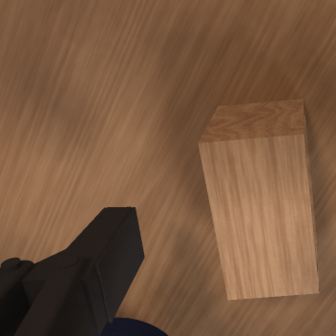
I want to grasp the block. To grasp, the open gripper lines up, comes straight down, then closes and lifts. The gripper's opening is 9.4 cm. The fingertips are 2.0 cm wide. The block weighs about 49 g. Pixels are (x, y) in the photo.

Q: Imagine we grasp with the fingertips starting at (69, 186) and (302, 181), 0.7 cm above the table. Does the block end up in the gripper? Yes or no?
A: No
